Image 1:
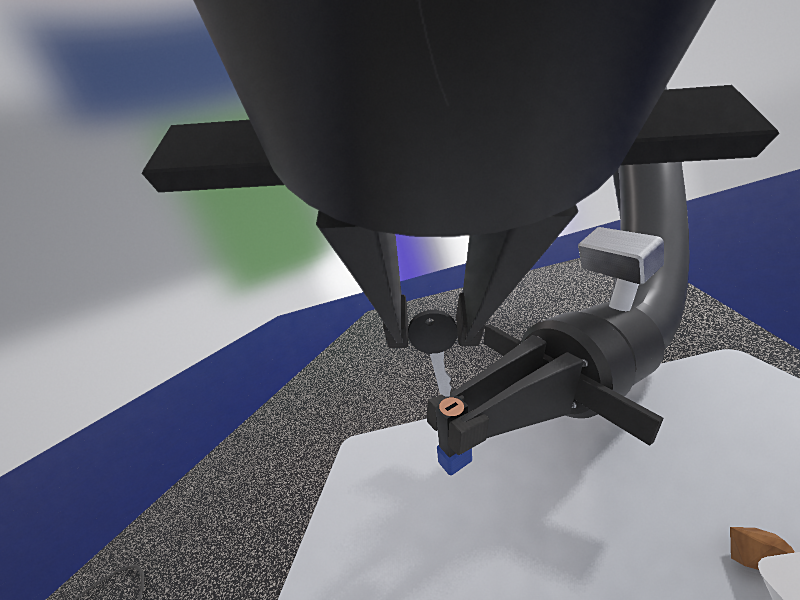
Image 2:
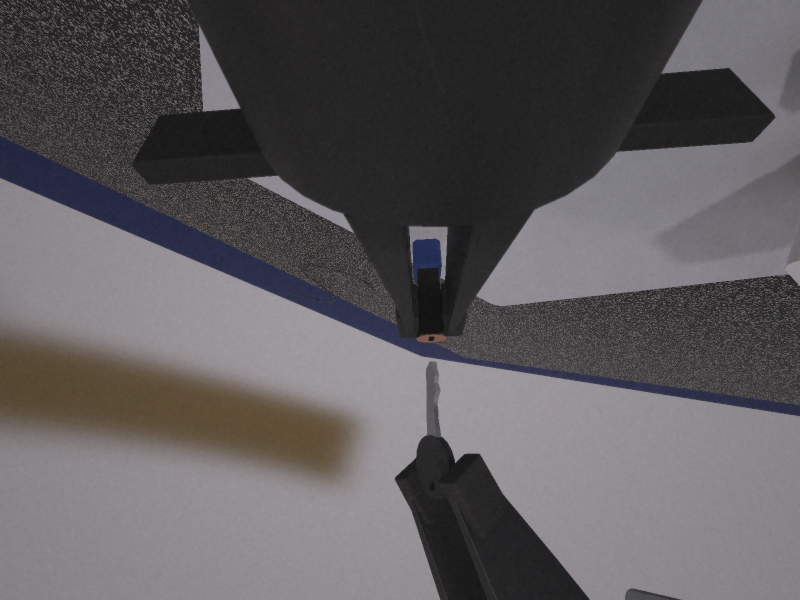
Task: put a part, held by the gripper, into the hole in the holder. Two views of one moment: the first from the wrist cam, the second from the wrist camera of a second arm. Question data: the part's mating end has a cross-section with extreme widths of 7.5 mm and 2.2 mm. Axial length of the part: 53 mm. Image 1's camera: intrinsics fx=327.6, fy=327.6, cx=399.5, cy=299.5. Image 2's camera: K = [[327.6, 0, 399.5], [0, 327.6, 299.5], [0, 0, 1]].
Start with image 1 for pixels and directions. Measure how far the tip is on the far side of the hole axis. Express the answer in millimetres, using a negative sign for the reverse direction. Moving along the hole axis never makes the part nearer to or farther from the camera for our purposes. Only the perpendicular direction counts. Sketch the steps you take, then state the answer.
Image 1: tip at (447, 394), hole at (451, 406)
Image 2: tip at (432, 361), hole at (431, 338)
Let g be the gap along the axis, d the offset away from image 1's camera, and s the offset to the right in image 1
s ≈ -1.6 mm
In image 1 it looks 6.0 mm out along the axis: 0.7 g + 0.72 d = 6.0
In image 2 it looks 10.0 mm out along the axis: 0.97 g - 0.16 d - 0.2 s = 10.0
Solving: g = 9.8 mm, d = -1.2 mm
Final answer: -1.2
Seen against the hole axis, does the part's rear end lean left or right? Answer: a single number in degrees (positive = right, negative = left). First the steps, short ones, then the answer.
Tip at (447, 394)
50 mm back along its center line: (429, 317)
If it were straight, that would be at (442, 313)
The difference has a component of 13.1 px left
At about 2.18 px/mm, that's 13.1 / 2.18 = 6.0 mm
Its rear end leans asin(6.0 / 50) = 7° that way, so its tip points right
Final answer: -7
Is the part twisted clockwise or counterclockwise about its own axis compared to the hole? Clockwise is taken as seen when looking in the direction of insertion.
Clockwise
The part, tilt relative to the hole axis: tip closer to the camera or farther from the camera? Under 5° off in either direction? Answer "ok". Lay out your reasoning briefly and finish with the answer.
Tip at (447, 394)
50 mm back along its center line: (429, 317)
If it were straight, that would be at (442, 313)
The difference has a component of 2.1 px closer to the camera
At about 1.11 px/mm, that's 2.1 / 1.11 = 1.9 mm
Its rear end leans asin(1.9 / 50) = 2° that way, so its tip points farther from the camera
Final answer: ok
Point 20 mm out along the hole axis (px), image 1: (449, 378)
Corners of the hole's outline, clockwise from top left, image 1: (444, 408), (455, 402), (458, 404), (447, 411)
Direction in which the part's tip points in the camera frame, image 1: [0.24, 0.85, 0.47]
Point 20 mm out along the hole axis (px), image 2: (434, 384)
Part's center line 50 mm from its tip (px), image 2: (435, 489)
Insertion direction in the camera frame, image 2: [-0.02, -0.93, 0.37]
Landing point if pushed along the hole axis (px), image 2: (431, 339)
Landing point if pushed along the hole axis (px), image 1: (448, 408)
